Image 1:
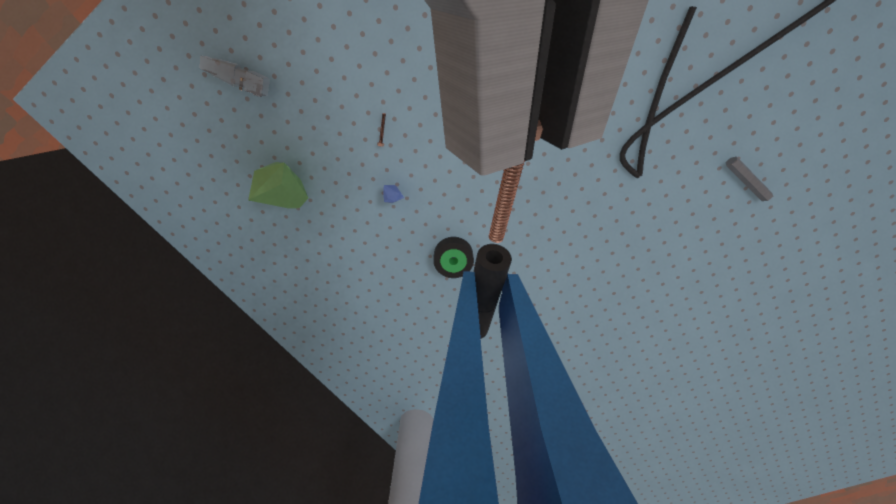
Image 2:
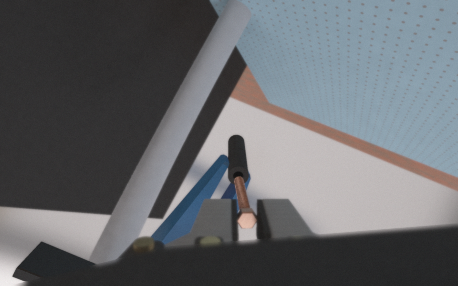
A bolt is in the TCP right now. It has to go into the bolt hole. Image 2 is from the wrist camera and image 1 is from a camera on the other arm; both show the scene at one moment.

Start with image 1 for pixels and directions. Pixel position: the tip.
(495, 238)
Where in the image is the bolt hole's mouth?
(494, 256)
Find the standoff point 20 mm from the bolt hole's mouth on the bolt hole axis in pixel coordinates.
(509, 200)
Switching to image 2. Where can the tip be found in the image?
(238, 180)
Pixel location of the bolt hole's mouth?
(238, 176)
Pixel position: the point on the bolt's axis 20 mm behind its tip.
(243, 204)
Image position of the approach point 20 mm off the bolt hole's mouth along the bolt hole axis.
(239, 200)
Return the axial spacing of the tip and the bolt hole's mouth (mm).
6.3
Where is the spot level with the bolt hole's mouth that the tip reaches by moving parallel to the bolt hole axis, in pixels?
(238, 173)
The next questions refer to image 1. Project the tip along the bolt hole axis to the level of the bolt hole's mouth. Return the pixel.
(491, 253)
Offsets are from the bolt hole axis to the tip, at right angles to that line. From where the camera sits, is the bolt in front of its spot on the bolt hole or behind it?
behind
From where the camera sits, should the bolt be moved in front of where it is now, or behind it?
in front
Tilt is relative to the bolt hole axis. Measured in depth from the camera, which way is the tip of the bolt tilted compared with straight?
Toward the camera
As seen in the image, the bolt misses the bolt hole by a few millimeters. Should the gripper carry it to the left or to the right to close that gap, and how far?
To the right, 0.9 mm
